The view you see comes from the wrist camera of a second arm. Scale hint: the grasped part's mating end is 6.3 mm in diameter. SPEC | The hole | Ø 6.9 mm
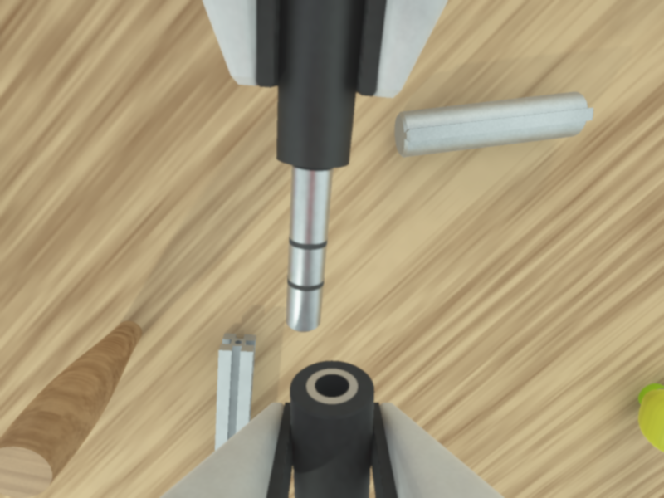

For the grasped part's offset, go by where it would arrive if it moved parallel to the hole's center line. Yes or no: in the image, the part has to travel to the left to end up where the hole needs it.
No
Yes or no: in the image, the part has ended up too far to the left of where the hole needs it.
Yes
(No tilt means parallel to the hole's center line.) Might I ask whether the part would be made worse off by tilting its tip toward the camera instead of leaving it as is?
No
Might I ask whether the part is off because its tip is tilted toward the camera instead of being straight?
No
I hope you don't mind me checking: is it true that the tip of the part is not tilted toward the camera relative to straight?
Yes
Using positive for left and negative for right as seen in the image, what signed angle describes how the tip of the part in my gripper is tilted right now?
4°
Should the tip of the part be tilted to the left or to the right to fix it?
The tip should be tilted to the right.
